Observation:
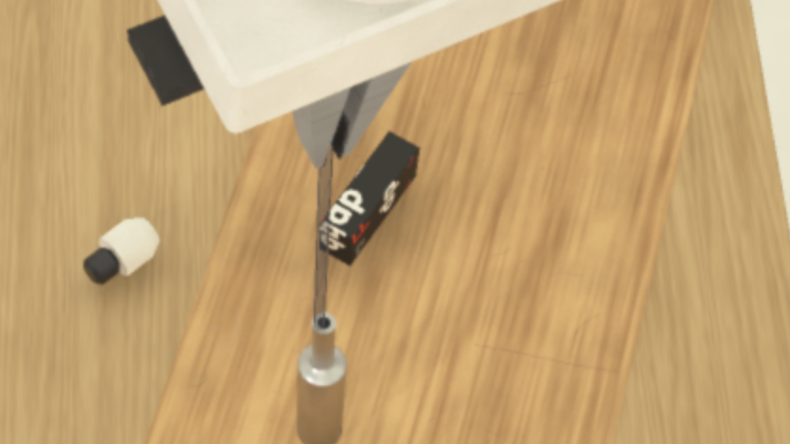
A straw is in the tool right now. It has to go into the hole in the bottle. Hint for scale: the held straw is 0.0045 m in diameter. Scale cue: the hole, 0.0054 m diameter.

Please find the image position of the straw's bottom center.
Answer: [319, 325]
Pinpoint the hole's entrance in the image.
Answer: [324, 323]
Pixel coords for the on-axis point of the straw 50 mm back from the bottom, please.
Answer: [321, 266]
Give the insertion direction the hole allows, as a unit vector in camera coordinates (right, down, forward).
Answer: [-0.01, 0.36, 0.93]
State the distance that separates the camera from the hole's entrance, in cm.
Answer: 61.0 cm
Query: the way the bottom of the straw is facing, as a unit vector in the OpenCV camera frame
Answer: [-0.01, 0.30, 0.95]
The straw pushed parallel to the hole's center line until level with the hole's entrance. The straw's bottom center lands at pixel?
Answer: [318, 330]
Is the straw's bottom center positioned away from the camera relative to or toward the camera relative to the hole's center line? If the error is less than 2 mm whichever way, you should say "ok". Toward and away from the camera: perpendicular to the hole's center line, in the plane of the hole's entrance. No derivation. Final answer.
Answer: toward
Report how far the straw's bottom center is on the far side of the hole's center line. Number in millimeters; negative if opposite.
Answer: -3
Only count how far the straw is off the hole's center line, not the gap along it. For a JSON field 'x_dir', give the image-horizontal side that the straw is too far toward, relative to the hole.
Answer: left
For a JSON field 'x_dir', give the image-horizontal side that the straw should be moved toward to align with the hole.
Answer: right
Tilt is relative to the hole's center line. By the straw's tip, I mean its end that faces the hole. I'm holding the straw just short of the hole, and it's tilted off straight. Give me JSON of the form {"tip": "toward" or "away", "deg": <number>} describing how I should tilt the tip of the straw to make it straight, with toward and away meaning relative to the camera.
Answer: {"tip": "toward", "deg": 3.5}
